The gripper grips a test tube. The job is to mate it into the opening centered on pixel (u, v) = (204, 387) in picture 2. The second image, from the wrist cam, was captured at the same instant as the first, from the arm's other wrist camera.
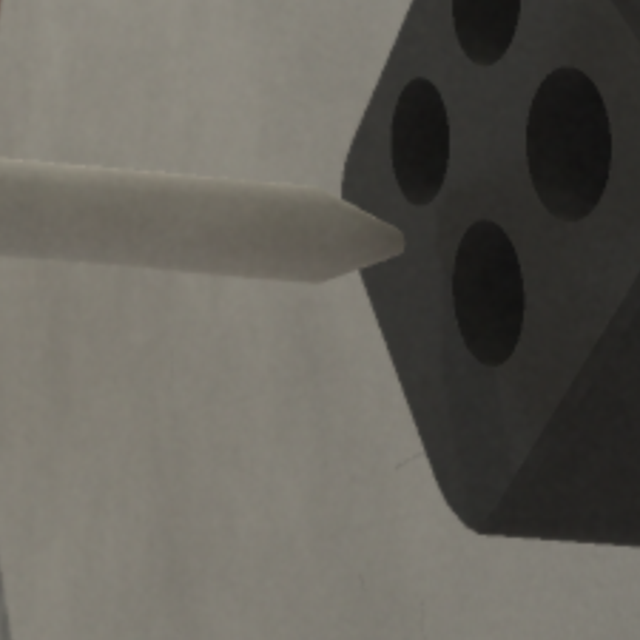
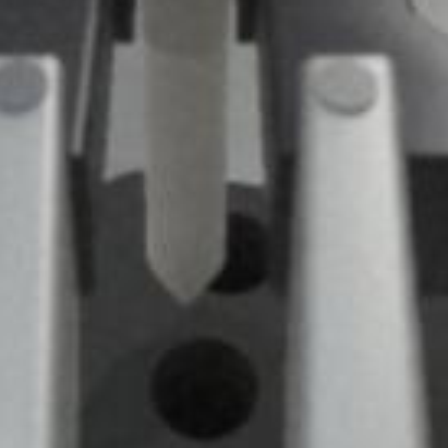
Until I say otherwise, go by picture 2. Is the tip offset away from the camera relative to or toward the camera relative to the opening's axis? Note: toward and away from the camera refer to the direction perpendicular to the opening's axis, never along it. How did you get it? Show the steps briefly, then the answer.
Picture 2: tip at (186, 296), opening at (204, 387)
Picture 1: tip at (399, 242), opening at (486, 292)
Let g be the gap along the axis, d the offset away from picture 2's camera, and s the offset to the right in picture 2
s ≈ -2.3 mm
In picture 2 it looks 10.1 mm out along the axis: 0.54 g + 0.84 d + 0.01 s = 10.1
In picture 1 it looks 7.7 mm out along the axis: 0.89 g + 0.36 d - 0.28 s = 7.7
Solving: g = 4.1 mm, d = 9.4 mm
Final answer: Away
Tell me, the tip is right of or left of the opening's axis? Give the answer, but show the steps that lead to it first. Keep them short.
Tip at (186, 296), opening at (204, 387)
Gap along the axis ≈ 4.1 mm
Pushed straight in, it lands at (186, 317)
Its miss has a component of 18.4 px left
Scale that way ≈ 8.12 px/mm
Offset = 18.4 / 8.12 = 2.3 mm
Final answer: Left
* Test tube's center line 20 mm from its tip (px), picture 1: (199, 224)
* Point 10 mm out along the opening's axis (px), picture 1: (380, 283)
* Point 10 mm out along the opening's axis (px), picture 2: (204, 335)
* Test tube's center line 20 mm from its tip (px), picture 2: (186, 186)
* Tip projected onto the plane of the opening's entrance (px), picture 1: (440, 245)
